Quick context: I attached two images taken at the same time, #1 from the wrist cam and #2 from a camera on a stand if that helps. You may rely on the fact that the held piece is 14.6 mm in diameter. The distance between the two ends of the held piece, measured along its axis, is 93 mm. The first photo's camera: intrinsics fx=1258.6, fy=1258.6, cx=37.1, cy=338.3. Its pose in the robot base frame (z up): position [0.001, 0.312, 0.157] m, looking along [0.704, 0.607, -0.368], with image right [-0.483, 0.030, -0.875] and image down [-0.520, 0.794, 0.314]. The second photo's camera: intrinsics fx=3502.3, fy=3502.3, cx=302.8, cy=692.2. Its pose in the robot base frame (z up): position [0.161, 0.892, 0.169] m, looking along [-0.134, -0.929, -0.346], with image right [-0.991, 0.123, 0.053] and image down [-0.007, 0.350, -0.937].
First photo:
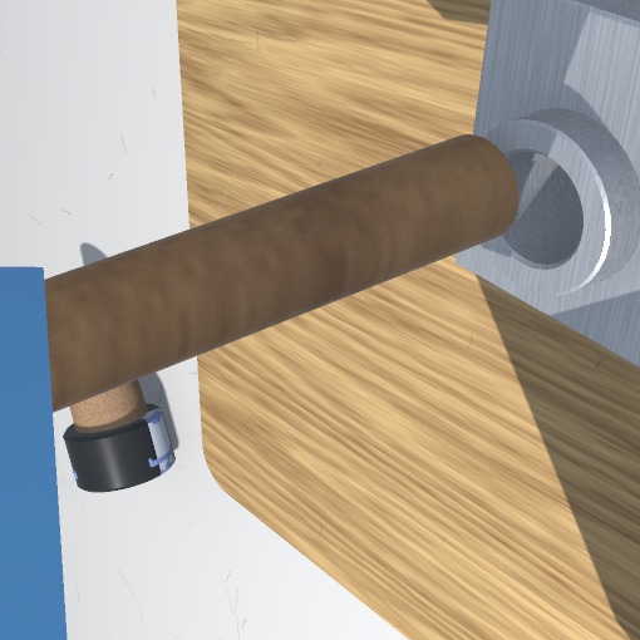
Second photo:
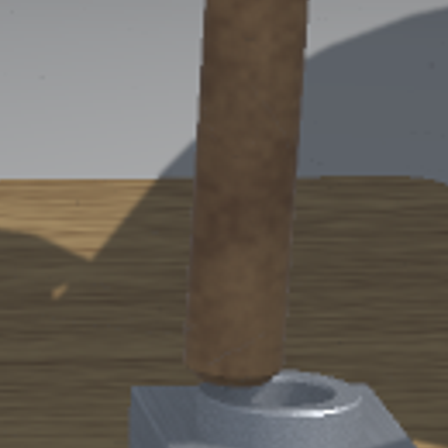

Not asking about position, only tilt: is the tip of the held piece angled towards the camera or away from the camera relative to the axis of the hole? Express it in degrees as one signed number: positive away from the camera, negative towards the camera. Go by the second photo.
-1

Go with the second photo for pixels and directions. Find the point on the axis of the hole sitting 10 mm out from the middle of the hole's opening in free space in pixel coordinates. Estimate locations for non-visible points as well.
(283, 323)

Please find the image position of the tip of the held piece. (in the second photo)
(232, 377)

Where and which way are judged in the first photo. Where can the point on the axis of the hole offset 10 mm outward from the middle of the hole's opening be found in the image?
(475, 231)

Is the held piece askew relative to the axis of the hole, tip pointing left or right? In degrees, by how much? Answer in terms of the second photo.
left, 1°

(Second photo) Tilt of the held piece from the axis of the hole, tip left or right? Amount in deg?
left, 1°

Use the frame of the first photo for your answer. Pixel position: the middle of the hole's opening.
(532, 209)

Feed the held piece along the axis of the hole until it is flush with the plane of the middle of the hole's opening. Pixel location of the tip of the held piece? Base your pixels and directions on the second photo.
(231, 387)

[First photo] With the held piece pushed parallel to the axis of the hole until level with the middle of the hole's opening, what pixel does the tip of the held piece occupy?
(494, 180)

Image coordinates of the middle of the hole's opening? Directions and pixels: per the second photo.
(279, 390)

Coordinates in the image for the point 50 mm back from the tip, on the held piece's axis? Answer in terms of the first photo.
(182, 295)

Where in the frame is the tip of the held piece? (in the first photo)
(486, 183)

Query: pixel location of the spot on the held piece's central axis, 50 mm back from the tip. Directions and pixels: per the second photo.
(254, 33)

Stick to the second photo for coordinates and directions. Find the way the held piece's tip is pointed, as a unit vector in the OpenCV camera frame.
[-0.07, 0.94, 0.34]

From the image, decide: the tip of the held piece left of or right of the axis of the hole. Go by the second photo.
left

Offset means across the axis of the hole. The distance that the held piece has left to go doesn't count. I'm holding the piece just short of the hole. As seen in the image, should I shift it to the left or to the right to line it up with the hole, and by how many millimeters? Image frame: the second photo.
To the right, 7.0 mm

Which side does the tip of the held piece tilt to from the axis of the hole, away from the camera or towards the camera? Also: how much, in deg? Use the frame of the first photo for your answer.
away, 1°
